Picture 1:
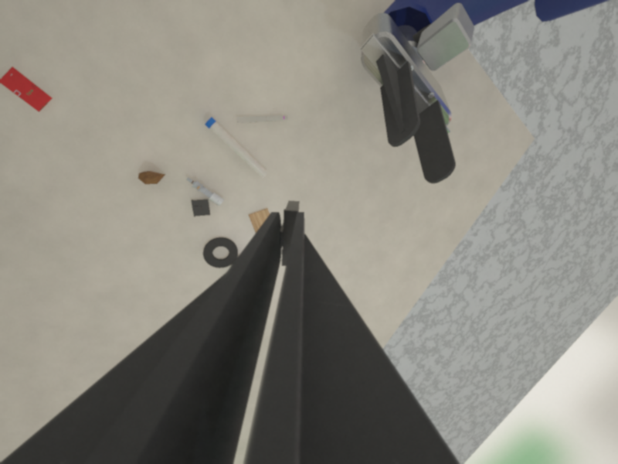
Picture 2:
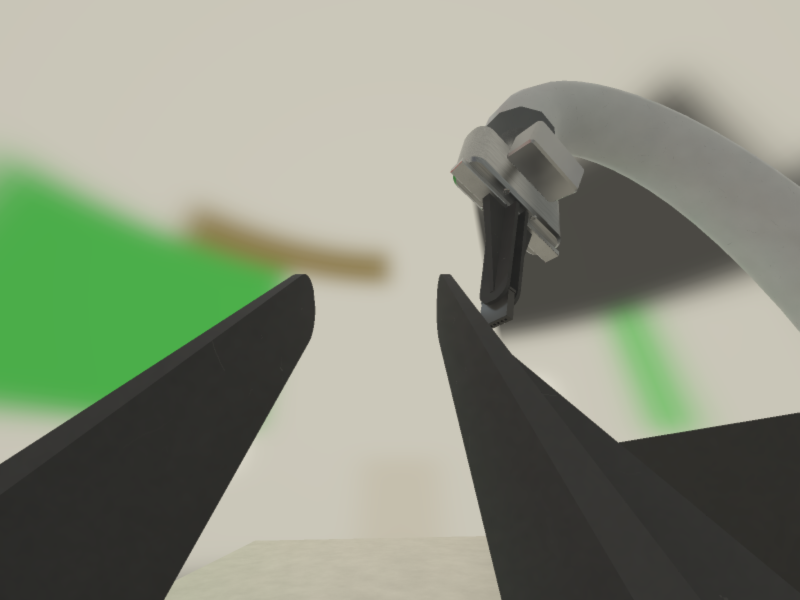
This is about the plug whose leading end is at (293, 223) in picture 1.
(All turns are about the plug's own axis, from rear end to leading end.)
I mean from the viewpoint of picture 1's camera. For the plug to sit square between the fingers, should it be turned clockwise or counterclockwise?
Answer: counterclockwise
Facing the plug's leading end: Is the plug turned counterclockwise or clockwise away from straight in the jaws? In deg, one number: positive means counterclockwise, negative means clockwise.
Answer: 4
